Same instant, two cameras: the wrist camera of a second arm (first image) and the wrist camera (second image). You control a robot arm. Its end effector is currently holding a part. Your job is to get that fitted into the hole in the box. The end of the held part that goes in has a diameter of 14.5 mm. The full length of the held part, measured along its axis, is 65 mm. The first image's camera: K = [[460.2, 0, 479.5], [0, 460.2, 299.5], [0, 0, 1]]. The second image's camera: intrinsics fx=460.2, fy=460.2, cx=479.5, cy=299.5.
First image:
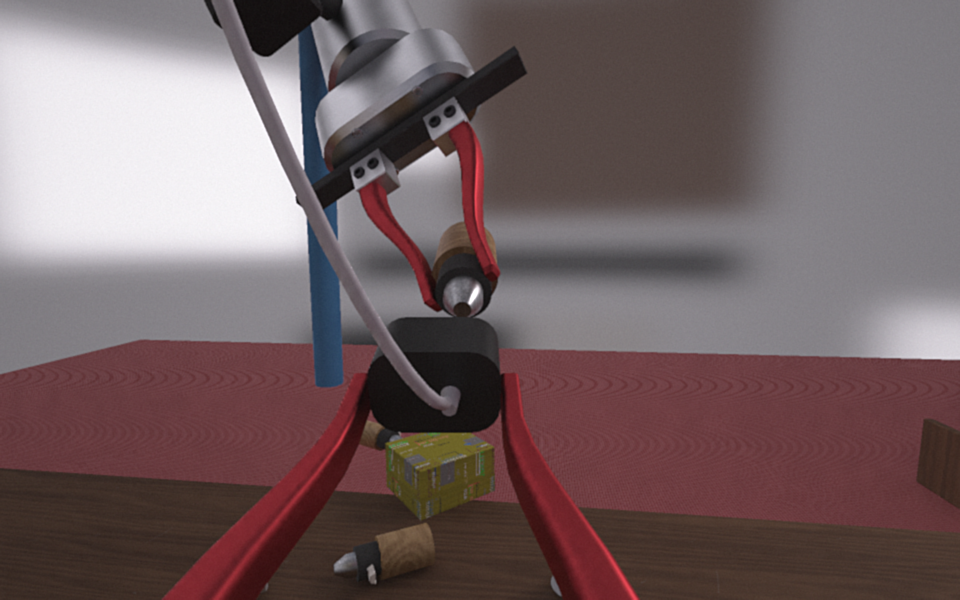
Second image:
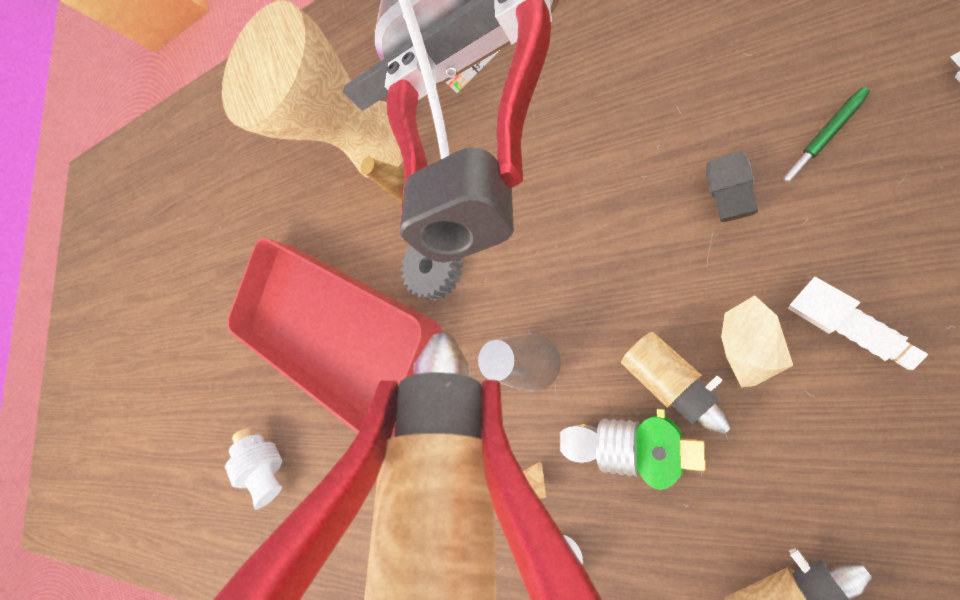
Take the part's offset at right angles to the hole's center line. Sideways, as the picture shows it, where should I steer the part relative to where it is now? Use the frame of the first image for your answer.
Further left

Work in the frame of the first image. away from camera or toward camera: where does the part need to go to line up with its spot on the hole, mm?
toward camera, 1.9 mm

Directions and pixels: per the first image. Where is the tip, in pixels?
[462, 309]

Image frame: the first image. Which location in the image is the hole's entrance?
[454, 353]

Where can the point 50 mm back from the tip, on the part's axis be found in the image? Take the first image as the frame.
[466, 259]

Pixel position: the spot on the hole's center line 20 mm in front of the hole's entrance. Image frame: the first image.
[457, 320]

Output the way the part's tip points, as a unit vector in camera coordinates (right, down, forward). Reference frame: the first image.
[0.00, 0.43, -0.90]

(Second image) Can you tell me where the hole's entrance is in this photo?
[446, 238]

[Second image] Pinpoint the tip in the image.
[443, 338]

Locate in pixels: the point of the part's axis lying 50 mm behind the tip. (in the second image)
[433, 548]

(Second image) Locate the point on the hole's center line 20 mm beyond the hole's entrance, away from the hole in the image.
[443, 296]

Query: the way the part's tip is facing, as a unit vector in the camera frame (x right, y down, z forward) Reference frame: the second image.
[0.00, -0.87, 0.50]

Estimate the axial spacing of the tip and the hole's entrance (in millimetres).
31.9 mm

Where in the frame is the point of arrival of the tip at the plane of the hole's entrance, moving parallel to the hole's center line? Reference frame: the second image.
[447, 242]

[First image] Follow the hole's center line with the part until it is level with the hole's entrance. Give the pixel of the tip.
[458, 359]
